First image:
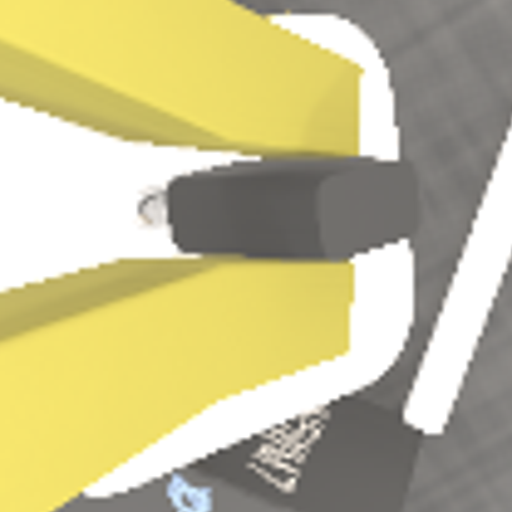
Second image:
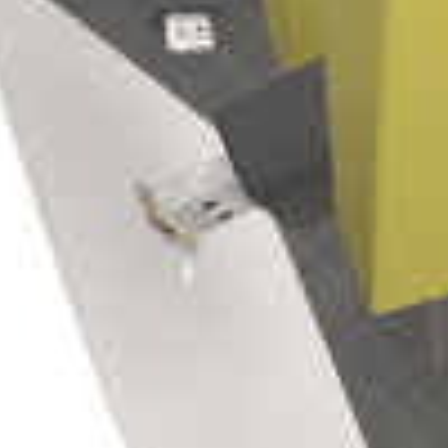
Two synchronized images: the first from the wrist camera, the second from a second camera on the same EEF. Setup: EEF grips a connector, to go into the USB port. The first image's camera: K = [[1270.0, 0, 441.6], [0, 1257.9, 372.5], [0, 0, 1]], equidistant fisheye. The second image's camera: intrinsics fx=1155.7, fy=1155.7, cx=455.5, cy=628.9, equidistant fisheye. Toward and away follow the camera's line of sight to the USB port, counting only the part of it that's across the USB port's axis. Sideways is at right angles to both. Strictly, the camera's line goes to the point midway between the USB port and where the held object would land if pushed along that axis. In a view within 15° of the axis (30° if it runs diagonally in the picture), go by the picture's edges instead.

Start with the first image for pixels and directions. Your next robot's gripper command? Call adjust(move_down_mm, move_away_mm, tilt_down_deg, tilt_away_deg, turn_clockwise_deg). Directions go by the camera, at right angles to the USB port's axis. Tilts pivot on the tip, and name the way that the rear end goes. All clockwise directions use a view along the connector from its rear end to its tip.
adjust(0.0, 0.1, 0, 0, 0)
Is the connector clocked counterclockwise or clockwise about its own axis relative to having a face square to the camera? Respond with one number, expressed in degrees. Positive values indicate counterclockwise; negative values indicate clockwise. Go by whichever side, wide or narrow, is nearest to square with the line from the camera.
13
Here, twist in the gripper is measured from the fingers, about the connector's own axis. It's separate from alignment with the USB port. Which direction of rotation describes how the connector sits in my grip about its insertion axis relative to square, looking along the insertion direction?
Counterclockwise
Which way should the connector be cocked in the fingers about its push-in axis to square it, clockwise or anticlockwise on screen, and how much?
clockwise, 14°
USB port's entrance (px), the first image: x=171, y=203
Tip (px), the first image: x=173, y=203
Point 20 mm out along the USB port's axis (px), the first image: x=303, y=206
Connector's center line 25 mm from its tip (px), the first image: x=344, y=207
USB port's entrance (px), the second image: x=168, y=219
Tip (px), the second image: x=173, y=216
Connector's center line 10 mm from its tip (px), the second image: x=292, y=156
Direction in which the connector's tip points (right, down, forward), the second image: [-0.91, 0.36, 0.20]
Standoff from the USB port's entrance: 0.5 mm
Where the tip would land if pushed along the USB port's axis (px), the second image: x=167, y=219
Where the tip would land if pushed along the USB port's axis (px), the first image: x=170, y=203
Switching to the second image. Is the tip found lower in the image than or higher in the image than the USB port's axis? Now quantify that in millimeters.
0.0 mm
